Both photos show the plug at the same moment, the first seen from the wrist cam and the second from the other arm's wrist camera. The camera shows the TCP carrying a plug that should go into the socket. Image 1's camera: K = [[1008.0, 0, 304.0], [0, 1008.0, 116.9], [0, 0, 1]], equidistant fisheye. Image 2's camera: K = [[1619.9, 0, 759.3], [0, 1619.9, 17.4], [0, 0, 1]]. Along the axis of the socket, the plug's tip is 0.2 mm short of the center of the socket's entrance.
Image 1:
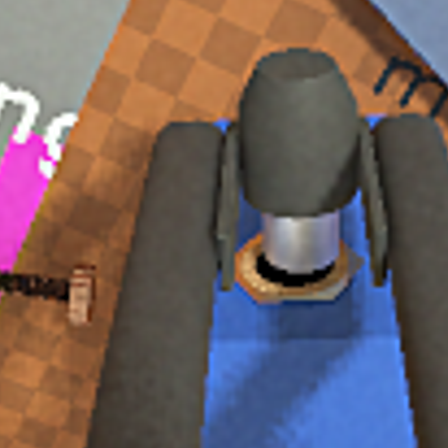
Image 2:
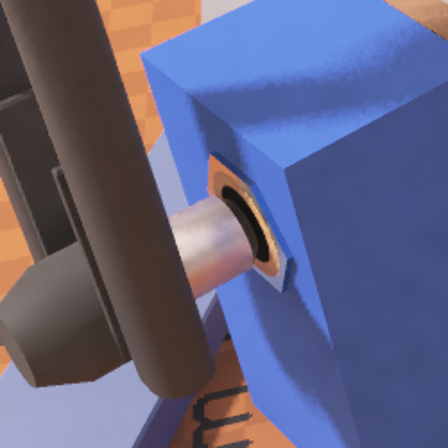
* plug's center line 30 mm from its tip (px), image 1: (296, 97)
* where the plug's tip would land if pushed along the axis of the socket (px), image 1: (302, 260)
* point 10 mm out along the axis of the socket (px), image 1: (292, 213)
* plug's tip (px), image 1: (302, 259)
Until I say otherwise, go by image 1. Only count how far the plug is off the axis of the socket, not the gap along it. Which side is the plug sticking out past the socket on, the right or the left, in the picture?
right
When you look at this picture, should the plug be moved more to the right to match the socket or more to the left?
left
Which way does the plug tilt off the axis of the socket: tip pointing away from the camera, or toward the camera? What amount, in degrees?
0°
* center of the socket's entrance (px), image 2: (245, 224)
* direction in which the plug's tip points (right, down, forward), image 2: [0.72, -0.41, 0.56]
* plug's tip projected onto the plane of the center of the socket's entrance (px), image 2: (243, 225)
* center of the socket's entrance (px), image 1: (294, 263)
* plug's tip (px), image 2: (242, 226)
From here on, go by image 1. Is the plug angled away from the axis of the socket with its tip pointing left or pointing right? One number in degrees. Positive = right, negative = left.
0
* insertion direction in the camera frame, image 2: [0.71, -0.42, 0.56]
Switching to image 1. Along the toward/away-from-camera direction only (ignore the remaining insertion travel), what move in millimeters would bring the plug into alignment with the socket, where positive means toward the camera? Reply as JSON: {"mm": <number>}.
{"mm": 1.0}
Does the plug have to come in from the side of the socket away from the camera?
Yes
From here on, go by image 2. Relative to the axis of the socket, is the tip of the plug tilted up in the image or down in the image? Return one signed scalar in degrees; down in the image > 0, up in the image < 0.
0
